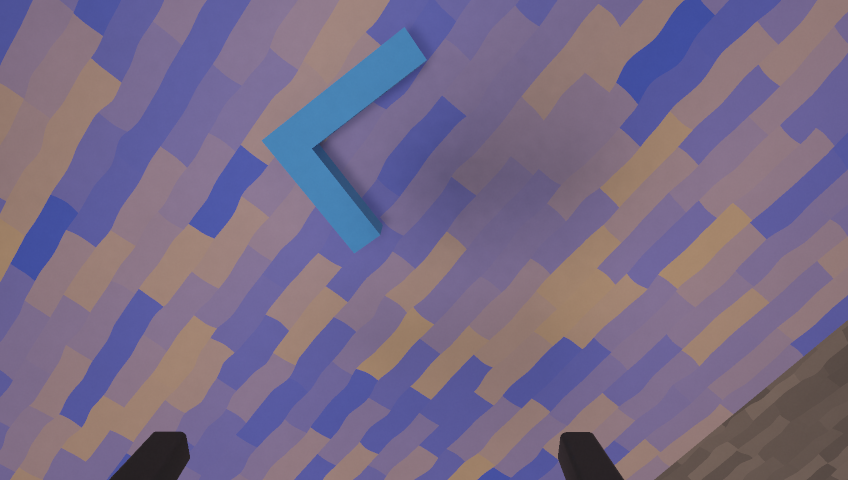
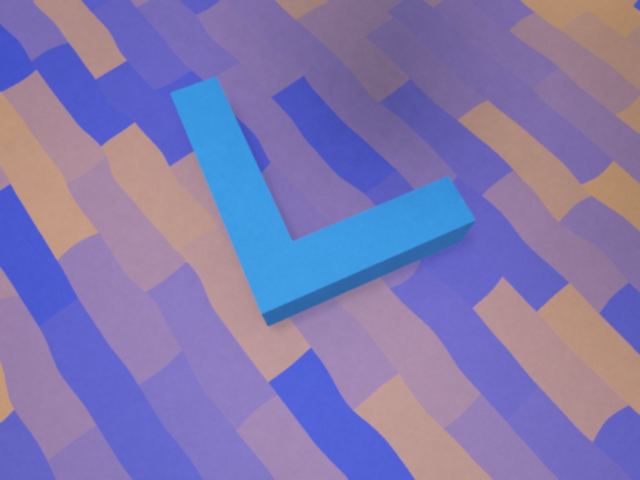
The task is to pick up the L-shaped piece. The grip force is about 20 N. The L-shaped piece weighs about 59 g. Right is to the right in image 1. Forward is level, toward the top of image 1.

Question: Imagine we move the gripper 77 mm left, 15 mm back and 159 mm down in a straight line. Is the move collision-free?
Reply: Yes
